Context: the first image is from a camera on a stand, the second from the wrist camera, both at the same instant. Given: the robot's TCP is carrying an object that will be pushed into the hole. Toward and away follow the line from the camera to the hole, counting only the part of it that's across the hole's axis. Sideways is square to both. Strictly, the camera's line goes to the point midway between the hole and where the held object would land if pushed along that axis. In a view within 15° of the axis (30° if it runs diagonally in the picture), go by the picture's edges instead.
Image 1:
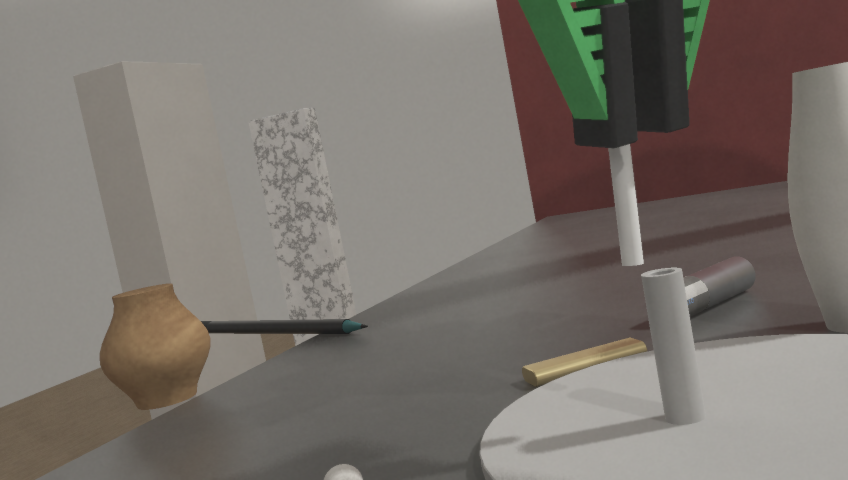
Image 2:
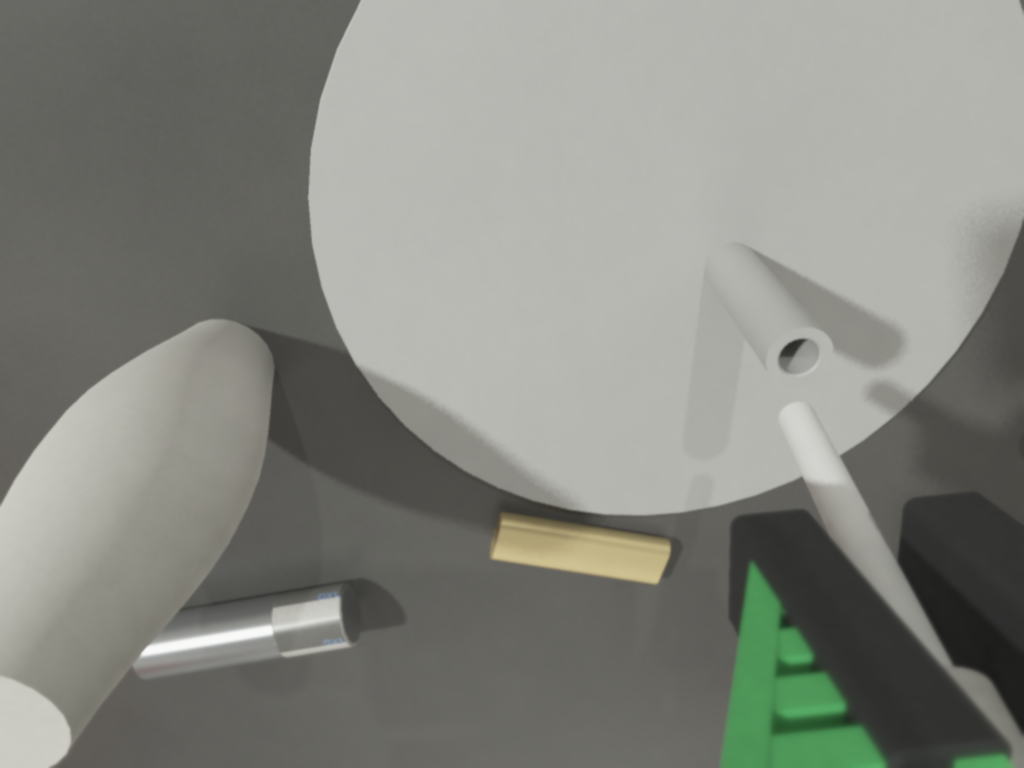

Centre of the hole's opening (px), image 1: [661, 272]
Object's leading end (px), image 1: [632, 264]
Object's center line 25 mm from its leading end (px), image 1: [620, 162]
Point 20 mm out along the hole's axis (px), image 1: [647, 188]
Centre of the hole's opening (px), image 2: [799, 357]
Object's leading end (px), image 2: [796, 417]
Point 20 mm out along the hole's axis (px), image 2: [860, 436]
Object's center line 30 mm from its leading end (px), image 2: [870, 566]
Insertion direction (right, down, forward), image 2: [-0.02, -0.49, 0.87]
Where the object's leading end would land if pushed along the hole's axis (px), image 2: [792, 410]
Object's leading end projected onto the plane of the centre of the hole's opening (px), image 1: [634, 271]
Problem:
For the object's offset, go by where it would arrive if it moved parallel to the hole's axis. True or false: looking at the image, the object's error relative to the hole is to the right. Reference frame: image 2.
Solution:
False
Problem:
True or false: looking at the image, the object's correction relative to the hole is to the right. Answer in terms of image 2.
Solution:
True
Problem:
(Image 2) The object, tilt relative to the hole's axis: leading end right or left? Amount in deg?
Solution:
Right, 4.1°
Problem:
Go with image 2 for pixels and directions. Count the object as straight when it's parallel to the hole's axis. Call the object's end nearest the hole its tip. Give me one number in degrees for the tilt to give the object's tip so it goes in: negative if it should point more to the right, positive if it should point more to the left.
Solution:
+4.1°
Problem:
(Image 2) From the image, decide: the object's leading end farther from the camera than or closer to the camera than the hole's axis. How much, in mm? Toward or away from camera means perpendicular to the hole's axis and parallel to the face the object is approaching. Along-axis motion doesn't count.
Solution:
Farther, 7 mm
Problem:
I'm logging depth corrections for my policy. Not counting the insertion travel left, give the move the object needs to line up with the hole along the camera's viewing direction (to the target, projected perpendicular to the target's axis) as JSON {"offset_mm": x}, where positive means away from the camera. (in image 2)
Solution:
{"offset_mm": -7}
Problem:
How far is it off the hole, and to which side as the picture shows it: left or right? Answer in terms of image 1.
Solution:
6 mm to the left
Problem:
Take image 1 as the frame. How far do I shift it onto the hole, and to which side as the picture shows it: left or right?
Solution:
6 mm to the right
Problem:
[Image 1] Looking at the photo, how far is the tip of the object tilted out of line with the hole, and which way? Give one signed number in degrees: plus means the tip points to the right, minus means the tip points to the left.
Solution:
-2.8°
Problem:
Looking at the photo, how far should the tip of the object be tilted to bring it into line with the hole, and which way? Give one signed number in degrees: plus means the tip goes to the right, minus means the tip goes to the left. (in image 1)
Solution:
2.8°
